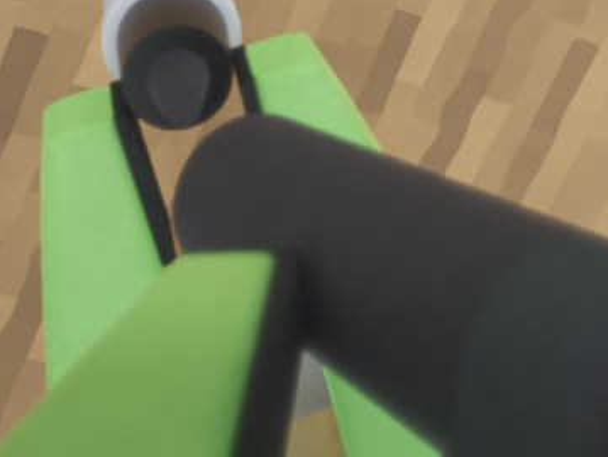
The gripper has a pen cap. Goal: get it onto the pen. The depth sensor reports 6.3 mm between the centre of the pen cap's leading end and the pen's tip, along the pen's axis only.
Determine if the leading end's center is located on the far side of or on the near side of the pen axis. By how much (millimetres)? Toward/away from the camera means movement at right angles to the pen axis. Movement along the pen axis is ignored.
7.7 mm to the far side
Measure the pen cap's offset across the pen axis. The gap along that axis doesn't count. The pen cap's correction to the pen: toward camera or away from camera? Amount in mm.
Toward camera, 7.7 mm.
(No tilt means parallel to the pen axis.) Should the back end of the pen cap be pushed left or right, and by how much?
Left, 17.7°
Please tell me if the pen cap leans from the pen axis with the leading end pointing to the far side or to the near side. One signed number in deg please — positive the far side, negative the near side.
6.6
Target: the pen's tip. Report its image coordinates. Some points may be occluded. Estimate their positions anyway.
(182, 108)
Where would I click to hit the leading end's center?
(254, 197)
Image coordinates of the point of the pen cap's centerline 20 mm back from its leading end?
(352, 251)
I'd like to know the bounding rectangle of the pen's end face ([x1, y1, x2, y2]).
[162, 89, 202, 127]
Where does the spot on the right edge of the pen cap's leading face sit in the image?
(329, 170)
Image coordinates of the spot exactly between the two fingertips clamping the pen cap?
(465, 284)
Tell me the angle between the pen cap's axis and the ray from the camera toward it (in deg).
25.8
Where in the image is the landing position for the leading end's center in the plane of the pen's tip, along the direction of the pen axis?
(247, 170)
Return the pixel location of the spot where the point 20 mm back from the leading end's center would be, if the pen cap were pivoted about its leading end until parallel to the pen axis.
(281, 306)
